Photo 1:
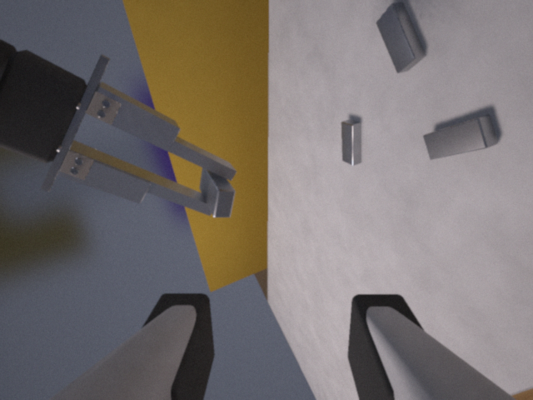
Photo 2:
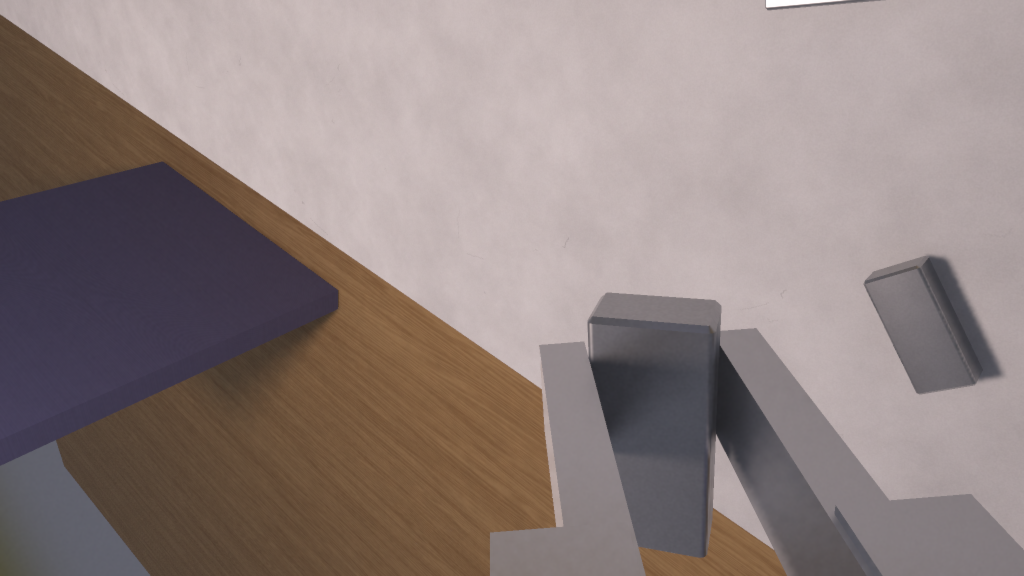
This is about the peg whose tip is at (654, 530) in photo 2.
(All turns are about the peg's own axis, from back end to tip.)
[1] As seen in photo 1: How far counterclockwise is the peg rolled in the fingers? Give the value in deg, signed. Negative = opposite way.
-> 21
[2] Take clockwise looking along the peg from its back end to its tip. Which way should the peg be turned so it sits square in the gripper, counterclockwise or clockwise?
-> counterclockwise
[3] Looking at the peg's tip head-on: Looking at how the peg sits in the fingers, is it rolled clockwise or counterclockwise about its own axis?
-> counterclockwise
